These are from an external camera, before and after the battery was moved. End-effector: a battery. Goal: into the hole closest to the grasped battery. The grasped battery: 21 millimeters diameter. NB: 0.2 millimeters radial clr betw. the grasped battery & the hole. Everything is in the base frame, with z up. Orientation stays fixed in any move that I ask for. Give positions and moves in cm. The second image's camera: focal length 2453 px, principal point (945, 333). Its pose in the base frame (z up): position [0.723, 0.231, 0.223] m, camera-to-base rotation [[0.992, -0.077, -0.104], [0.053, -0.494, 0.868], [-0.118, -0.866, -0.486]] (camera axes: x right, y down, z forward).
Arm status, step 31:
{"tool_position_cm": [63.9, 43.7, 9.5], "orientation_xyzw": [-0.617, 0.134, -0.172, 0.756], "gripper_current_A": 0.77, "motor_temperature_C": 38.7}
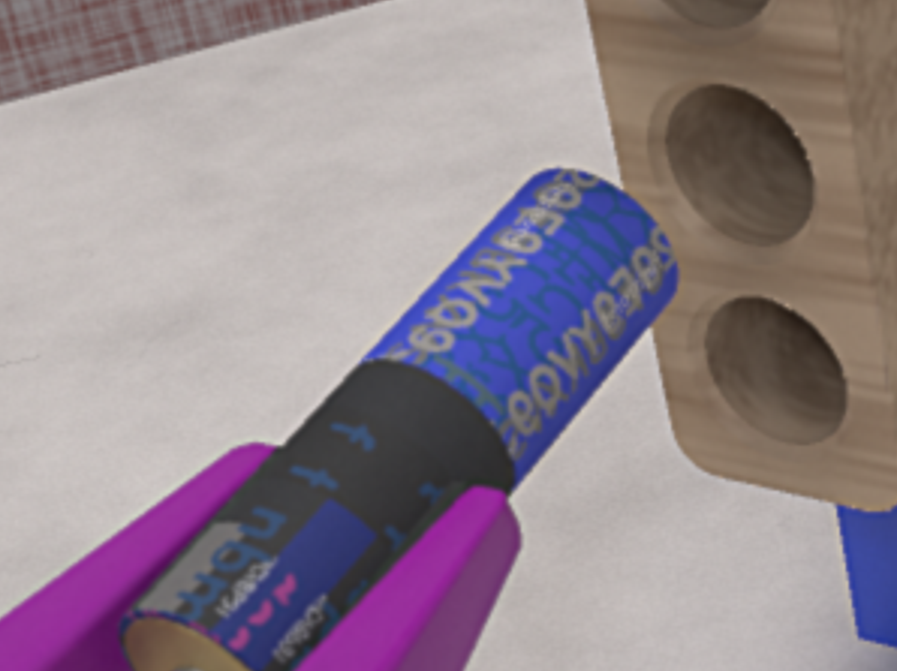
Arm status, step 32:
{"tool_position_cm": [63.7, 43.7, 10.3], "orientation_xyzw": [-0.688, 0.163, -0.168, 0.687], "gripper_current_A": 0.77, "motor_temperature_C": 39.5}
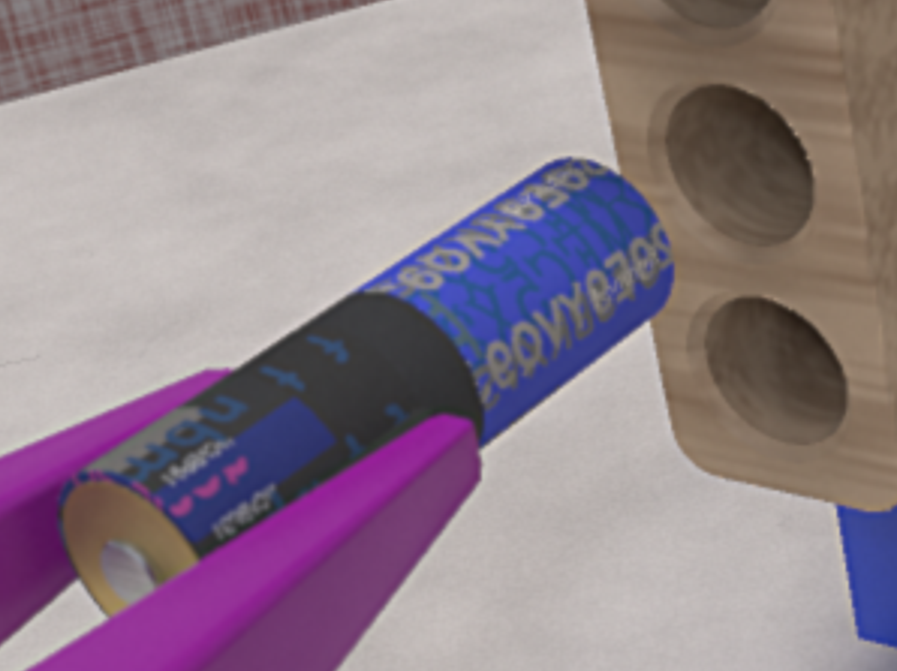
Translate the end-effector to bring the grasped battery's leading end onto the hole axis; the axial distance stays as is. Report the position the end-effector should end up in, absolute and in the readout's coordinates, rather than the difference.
[63.9, 43.6, 10.1]
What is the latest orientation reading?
[-0.688, 0.163, -0.168, 0.687]
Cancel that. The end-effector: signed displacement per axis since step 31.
[-0.2, 0.0, 0.8]
